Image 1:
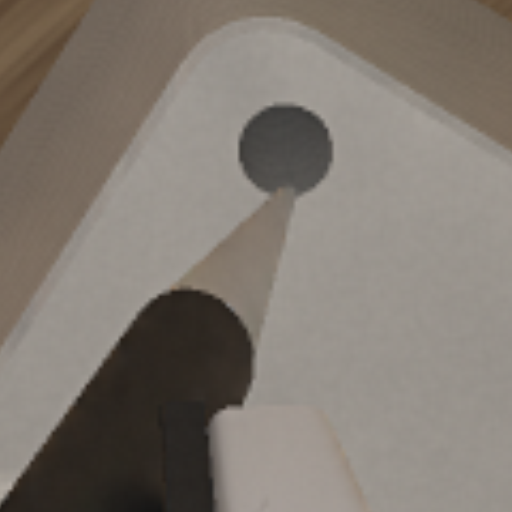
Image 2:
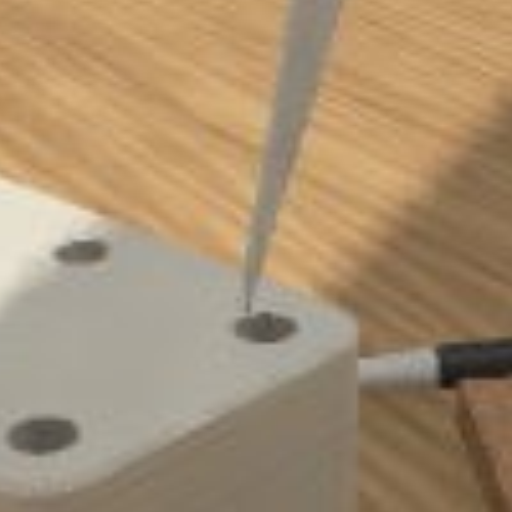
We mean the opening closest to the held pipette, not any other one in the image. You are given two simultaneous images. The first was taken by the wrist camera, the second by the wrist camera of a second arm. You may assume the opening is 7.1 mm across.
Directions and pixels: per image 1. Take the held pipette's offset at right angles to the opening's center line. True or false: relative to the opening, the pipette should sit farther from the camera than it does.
False
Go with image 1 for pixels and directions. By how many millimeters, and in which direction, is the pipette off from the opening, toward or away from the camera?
2.3 mm away from the camera
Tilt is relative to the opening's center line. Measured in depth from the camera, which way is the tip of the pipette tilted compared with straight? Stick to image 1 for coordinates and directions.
Away from the camera
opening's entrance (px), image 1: [285, 150]
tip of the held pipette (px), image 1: [287, 194]
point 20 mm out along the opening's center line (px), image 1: [314, 275]
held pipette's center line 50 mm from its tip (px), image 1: [166, 396]
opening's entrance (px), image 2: [265, 327]
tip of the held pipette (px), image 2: [243, 309]
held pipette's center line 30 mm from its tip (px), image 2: [308, 34]
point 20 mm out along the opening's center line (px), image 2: [262, 151]
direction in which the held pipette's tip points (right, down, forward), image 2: [-0.21, 0.92, 0.34]
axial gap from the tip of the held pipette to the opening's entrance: 2.0 mm
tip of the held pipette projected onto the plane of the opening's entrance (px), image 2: [243, 325]
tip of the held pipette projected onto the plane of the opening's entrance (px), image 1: [285, 182]
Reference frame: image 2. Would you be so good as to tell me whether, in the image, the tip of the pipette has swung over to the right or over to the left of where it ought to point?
It has swung 14° over to the left.
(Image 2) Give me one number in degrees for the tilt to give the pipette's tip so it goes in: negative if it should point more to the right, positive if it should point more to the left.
-14°
